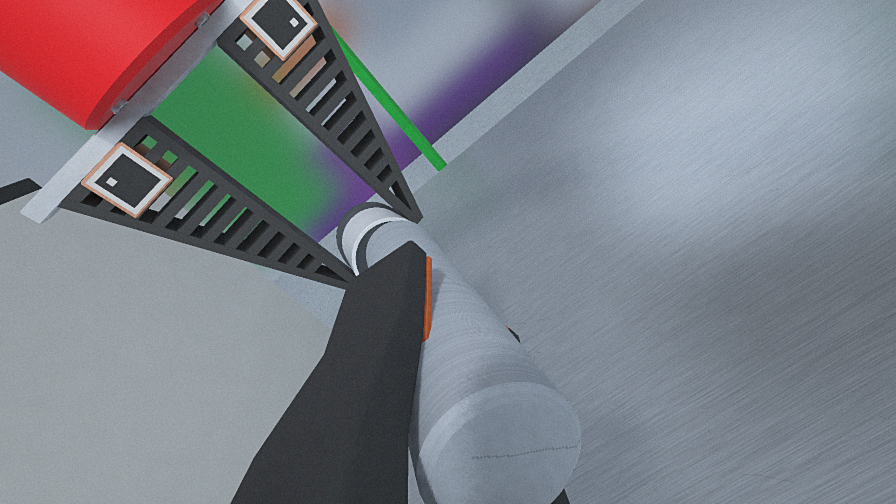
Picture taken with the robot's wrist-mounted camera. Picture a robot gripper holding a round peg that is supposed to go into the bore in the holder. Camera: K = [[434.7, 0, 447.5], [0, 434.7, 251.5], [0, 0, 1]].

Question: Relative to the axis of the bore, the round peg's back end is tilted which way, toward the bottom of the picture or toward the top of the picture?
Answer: Down

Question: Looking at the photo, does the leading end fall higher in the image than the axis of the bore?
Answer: Yes

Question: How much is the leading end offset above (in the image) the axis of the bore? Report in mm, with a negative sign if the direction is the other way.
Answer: 2.5

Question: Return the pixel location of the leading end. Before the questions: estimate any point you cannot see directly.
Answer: (399, 252)

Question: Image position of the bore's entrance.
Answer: (392, 257)

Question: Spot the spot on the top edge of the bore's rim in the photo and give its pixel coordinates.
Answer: (391, 221)

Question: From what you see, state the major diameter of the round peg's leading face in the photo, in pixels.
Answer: 58

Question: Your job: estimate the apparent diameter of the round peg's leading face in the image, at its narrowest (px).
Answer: 54

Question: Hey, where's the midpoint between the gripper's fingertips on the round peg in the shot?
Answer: (439, 312)

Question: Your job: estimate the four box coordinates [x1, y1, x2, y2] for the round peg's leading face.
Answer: [370, 224, 427, 279]

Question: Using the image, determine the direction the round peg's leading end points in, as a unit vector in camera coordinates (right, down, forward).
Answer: [-0.24, -0.28, 0.93]

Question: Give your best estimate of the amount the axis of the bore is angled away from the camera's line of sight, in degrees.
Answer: 18

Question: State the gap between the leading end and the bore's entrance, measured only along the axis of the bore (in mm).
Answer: 2.6

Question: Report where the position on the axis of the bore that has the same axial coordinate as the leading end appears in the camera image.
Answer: (394, 258)

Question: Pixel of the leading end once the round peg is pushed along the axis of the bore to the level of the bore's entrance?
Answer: (398, 250)
